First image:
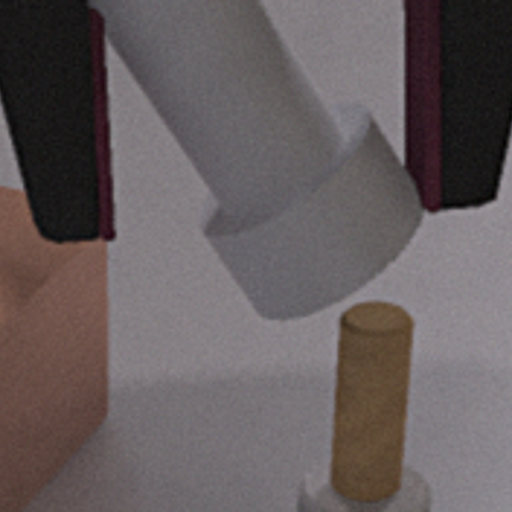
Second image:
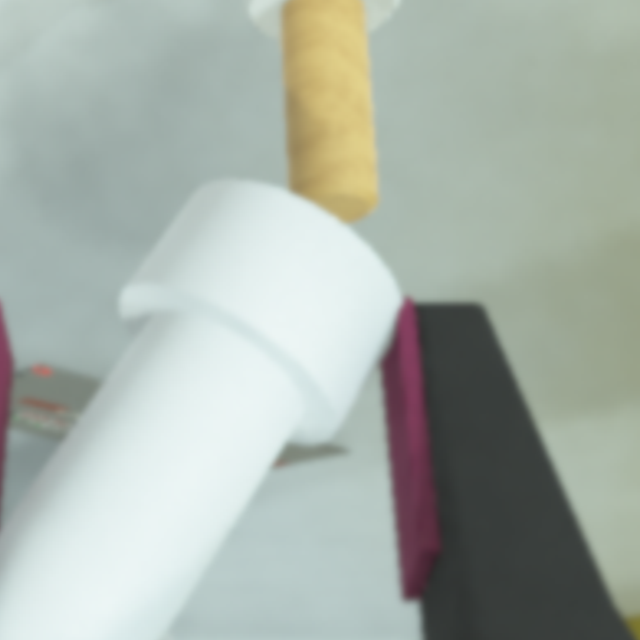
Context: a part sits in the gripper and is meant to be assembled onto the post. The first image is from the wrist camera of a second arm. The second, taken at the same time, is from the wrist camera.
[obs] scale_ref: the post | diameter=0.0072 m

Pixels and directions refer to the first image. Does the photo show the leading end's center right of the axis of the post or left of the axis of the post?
left

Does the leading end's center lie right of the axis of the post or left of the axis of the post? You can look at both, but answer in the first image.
left

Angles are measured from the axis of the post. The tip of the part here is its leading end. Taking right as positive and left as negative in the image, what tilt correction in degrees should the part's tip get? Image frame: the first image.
-34°

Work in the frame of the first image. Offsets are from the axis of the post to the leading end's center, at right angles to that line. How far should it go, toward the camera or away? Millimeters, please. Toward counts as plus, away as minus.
+1.4 mm

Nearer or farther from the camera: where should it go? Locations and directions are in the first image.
nearer
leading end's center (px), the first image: [339, 256]
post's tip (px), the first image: [377, 315]
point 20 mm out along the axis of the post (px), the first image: [391, 116]
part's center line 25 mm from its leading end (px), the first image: [199, 42]
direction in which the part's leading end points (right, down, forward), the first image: [0.56, 0.66, 0.50]
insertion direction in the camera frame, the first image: [0.01, 0.77, 0.63]
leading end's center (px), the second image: [295, 262]
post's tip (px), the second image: [333, 210]
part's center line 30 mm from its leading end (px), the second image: [78, 588]
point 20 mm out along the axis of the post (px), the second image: [348, 453]
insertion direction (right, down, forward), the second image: [-0.02, -0.95, 0.30]
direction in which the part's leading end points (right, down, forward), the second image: [0.53, -0.78, 0.35]
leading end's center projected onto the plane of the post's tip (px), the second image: [292, 199]
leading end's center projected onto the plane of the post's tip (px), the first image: [336, 307]
